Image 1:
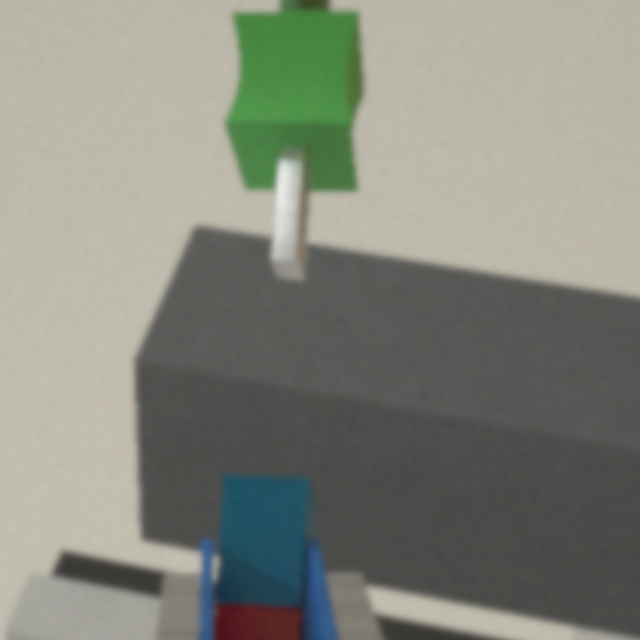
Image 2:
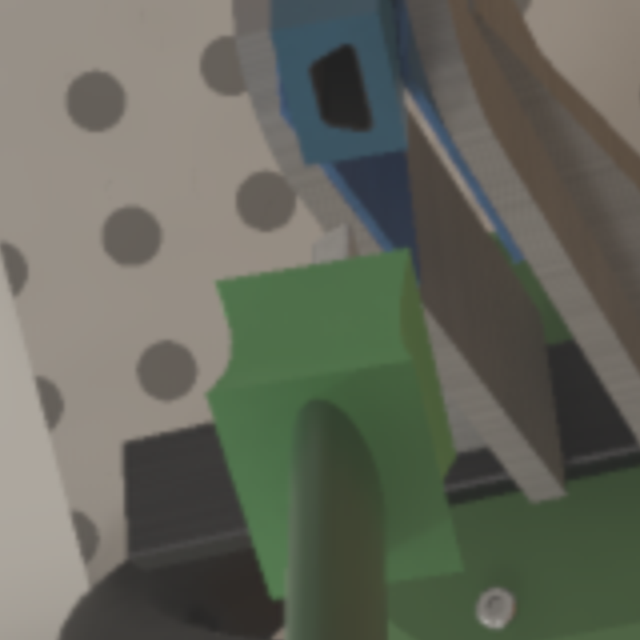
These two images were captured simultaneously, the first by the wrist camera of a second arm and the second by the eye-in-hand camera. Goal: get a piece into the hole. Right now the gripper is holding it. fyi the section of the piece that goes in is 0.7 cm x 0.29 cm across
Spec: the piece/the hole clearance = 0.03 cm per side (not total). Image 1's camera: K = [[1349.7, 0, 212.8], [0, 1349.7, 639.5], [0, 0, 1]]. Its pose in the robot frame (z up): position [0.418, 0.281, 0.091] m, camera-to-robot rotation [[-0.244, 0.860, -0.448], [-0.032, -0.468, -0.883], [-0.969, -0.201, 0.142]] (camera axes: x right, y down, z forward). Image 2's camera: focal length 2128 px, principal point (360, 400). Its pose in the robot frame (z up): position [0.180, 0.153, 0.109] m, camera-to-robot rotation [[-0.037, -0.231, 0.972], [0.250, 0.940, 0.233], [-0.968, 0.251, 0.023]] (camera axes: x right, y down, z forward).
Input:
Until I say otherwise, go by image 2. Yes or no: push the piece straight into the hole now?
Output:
Yes. It's lined up and straight, so push it straight in.
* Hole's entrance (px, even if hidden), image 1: (272, 486)
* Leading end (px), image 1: (287, 269)
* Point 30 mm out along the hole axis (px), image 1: (291, 191)
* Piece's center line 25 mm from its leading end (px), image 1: (303, 28)
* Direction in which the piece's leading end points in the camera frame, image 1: [-0.07, 1.00, -0.04]
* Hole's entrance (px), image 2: (340, 91)
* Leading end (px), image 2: (340, 265)
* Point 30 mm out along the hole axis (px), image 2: (338, 339)
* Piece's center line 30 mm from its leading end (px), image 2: (338, 577)
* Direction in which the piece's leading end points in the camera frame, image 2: [0.00, -0.64, 0.77]
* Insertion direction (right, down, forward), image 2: [0.00, -0.65, 0.76]
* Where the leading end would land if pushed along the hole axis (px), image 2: (341, 91)
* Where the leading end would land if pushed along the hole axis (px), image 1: (273, 486)
